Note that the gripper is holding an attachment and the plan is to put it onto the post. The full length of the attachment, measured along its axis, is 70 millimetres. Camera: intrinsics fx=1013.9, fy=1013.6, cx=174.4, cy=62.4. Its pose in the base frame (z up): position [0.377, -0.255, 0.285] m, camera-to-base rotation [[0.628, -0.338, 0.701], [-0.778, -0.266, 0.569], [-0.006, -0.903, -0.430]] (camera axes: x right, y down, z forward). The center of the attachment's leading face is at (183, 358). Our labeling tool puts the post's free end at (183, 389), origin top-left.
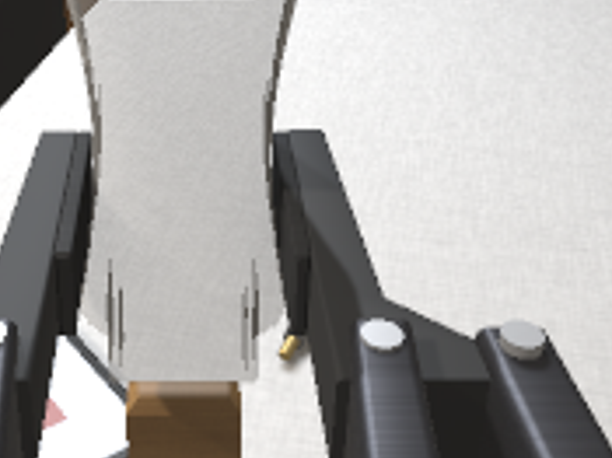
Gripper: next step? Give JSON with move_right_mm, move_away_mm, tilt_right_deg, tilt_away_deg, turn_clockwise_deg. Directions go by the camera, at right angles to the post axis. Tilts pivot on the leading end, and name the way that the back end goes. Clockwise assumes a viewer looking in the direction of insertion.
{"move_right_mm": 0.1, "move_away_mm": -0.3, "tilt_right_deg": 0, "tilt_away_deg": 0, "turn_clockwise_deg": 0}
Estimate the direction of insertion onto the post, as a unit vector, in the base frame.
[0.00, 0.00, -1.00]
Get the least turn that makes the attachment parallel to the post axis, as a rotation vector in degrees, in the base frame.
[0, 0, 0]
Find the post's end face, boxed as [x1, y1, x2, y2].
[137, 381, 230, 398]
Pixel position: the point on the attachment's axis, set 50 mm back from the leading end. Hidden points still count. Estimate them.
(182, 91)
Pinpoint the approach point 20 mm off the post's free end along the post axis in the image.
(183, 294)
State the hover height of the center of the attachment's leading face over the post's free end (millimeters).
6 mm
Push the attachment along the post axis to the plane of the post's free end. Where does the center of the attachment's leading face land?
(183, 388)
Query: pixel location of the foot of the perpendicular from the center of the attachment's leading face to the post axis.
(183, 360)
